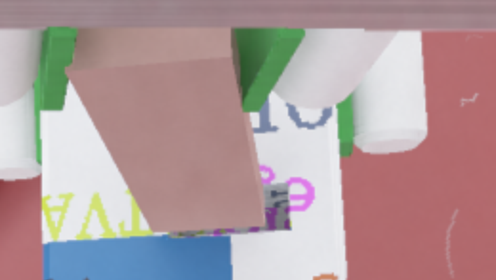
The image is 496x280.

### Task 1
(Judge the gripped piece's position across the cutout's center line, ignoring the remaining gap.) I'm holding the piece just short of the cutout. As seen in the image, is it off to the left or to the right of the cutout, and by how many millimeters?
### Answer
To the left, 2.6 mm
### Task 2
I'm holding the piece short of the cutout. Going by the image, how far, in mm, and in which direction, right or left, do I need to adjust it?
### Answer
2.6 mm, right
